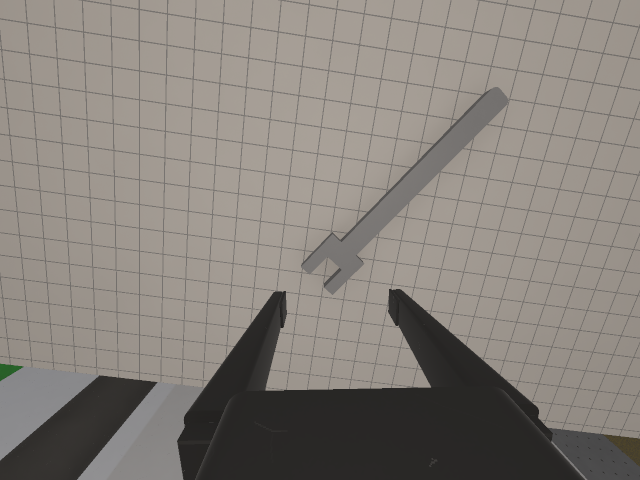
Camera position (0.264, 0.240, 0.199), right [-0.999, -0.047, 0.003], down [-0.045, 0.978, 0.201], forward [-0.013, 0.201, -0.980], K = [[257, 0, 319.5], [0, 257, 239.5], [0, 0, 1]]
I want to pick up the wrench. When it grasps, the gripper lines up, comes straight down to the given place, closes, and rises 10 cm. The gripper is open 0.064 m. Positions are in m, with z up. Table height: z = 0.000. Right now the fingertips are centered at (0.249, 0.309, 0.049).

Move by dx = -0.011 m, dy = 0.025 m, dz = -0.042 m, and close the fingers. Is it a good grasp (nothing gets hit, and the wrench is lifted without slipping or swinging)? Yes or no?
No

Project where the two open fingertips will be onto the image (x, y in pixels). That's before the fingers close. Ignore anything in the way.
(305, 308) and (384, 306)

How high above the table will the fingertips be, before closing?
0.007 m

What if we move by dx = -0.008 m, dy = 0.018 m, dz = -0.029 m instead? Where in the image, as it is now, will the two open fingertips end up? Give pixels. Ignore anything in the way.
(301, 308) and (386, 306)

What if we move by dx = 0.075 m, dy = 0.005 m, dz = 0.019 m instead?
(146, 321) and (262, 318)

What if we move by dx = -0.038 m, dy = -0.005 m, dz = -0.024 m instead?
(343, 284) and (432, 282)
